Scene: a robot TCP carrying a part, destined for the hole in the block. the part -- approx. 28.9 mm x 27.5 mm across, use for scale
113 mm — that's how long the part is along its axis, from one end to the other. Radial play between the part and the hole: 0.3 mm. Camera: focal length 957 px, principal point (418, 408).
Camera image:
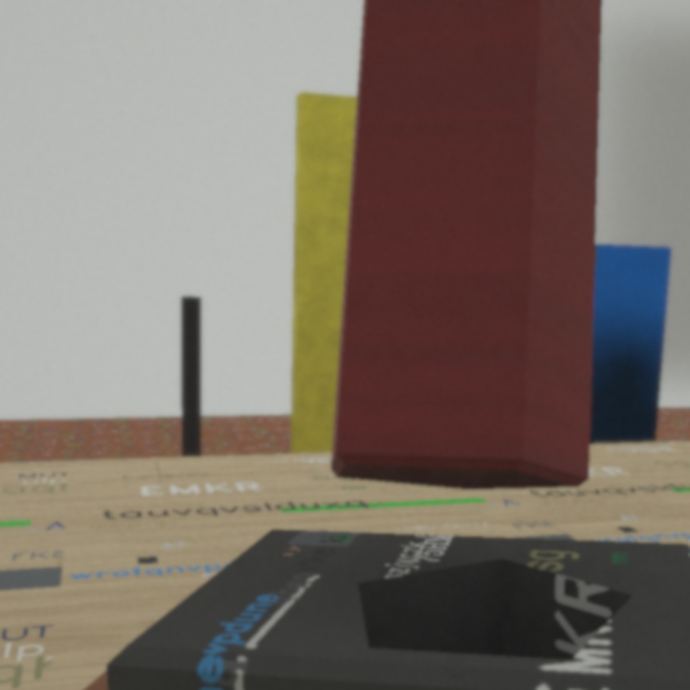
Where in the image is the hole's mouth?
(485, 604)

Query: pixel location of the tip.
(448, 478)

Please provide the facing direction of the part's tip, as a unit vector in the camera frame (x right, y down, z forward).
[-0.06, 0.99, -0.16]

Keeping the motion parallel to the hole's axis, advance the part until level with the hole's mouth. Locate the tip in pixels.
(450, 588)

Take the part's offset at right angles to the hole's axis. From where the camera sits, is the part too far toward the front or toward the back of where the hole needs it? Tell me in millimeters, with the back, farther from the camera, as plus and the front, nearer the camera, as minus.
+5 mm

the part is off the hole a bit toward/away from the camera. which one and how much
away, 5 mm

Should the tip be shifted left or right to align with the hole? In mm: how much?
4 mm right

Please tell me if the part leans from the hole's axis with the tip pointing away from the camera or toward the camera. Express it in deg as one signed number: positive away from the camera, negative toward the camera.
-18.0

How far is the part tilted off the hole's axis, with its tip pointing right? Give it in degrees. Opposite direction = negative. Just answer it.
-3.5

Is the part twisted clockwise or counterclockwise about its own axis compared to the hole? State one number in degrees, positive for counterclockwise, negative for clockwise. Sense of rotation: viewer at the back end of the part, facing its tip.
-0.5

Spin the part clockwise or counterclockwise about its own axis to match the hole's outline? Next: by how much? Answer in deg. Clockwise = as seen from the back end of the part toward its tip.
0.5 degrees counterclockwise
